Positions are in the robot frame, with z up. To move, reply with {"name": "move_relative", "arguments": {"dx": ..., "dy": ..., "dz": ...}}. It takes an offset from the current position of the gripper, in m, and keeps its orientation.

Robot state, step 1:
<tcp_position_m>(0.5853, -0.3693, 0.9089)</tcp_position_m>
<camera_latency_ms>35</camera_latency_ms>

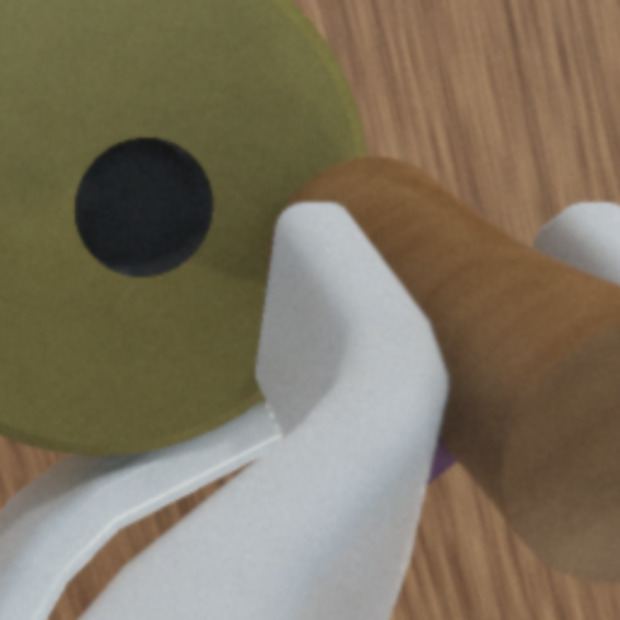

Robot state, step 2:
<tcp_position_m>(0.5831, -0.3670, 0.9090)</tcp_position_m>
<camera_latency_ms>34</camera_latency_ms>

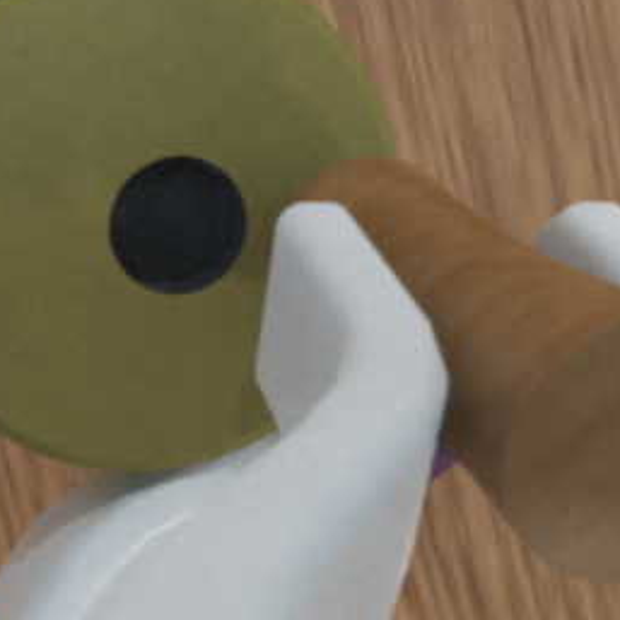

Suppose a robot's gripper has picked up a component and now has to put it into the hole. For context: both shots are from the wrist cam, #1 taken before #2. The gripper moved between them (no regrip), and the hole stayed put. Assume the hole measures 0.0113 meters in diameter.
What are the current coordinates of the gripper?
(0.5831, -0.3670, 0.9090)
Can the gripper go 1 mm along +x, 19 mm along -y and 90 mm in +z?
{"name": "move_relative", "arguments": {"dx": 0.0010, "dy": -0.0190, "dz": 0.0900}}
